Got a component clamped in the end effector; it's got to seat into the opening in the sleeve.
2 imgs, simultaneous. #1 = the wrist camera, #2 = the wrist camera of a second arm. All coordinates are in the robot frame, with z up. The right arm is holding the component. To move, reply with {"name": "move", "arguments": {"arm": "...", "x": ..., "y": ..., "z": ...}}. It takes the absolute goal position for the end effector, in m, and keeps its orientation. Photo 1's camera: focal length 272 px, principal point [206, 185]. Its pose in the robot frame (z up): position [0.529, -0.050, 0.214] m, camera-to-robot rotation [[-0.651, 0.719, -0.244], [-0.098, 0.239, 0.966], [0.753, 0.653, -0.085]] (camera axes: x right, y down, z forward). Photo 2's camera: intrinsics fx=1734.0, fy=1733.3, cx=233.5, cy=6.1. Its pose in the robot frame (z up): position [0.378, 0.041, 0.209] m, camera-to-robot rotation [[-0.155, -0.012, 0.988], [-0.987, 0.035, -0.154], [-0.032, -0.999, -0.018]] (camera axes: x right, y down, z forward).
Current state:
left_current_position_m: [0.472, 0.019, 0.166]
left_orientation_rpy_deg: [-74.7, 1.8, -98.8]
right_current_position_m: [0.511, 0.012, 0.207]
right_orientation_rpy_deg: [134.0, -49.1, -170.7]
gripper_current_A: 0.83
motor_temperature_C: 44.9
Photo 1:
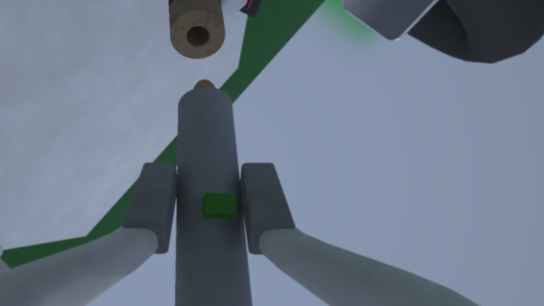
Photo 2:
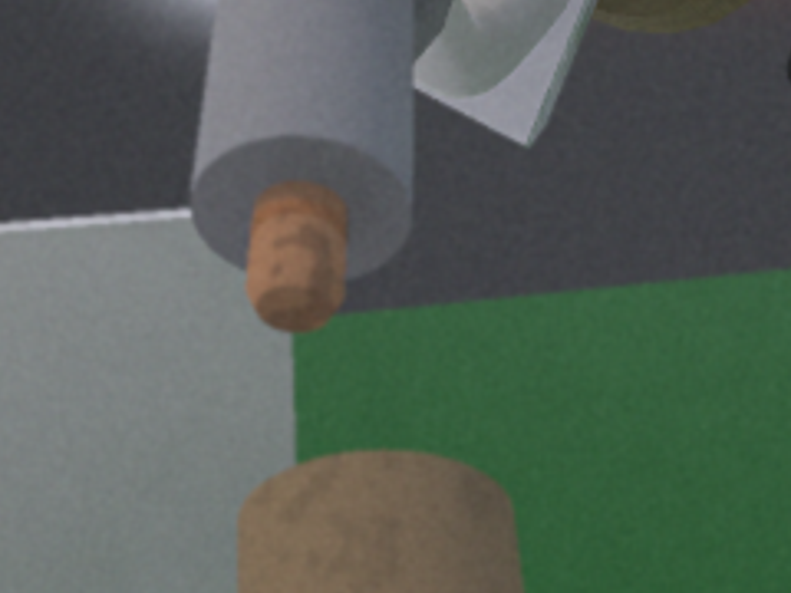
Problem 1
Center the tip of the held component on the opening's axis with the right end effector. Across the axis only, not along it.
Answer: {"name": "move", "arguments": {"arm": "right", "x": 0.511, "y": 0.007, "z": 0.206}}
